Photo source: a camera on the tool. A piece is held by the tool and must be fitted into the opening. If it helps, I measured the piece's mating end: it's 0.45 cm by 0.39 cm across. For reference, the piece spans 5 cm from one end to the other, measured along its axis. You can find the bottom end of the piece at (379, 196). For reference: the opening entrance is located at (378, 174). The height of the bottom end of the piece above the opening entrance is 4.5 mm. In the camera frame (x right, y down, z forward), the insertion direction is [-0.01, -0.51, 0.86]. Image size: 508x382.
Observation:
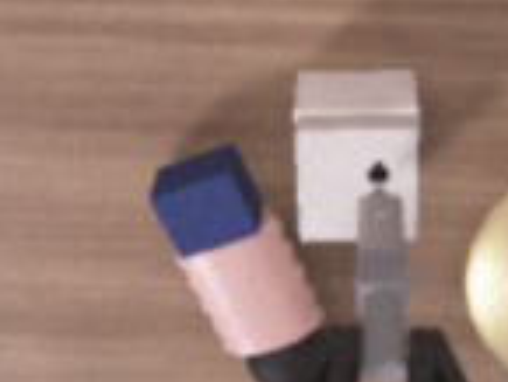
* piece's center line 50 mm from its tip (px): (384, 370)
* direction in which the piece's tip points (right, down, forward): [0.00, -0.51, 0.86]
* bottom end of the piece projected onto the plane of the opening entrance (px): (378, 184)
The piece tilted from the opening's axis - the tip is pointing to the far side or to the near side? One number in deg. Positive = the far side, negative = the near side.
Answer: 0
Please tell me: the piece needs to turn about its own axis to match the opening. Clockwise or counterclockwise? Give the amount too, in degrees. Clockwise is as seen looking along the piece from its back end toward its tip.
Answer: Can't tell exactly from this view: probably between 34° clockwise and 5° counterclockwise. I'd look again from closer, or from another side.
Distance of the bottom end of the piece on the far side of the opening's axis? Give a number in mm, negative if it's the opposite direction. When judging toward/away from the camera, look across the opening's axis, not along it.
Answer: 2.2
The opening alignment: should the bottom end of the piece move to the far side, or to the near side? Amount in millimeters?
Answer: near side, 2.2 mm
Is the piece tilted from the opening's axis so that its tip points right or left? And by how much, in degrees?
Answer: right, 1°
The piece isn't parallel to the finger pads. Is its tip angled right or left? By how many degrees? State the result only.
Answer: left, 4°
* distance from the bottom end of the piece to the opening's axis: 2.2 mm
